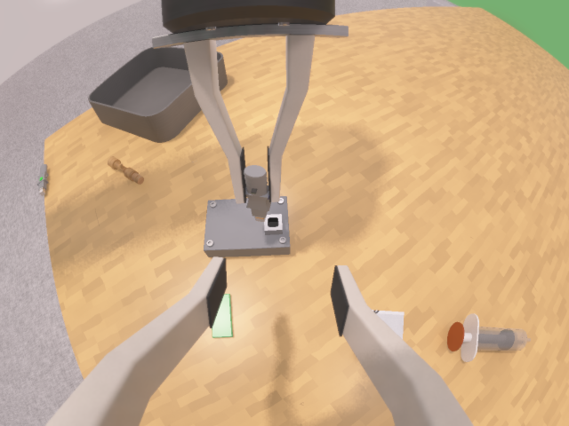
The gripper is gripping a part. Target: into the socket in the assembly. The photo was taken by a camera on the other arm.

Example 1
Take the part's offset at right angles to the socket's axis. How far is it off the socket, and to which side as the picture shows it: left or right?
8 mm to the left

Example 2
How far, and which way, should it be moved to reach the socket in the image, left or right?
8 mm right

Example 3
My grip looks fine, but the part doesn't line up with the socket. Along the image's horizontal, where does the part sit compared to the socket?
To the left of it.

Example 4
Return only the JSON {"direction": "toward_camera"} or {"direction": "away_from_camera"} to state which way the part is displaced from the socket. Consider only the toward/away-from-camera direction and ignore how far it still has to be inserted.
{"direction": "toward_camera"}
